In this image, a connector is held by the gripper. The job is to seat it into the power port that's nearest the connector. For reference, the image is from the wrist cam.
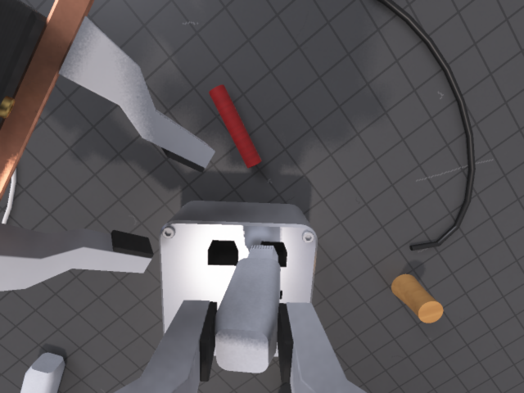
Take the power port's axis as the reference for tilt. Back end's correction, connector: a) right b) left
a

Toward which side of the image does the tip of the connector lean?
Right

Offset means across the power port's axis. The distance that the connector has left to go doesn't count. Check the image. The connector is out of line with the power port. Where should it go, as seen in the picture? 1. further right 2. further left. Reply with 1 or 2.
1

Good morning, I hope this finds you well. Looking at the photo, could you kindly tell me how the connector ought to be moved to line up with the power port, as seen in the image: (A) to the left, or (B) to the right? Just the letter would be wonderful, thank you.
B

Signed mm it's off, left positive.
4.4 mm
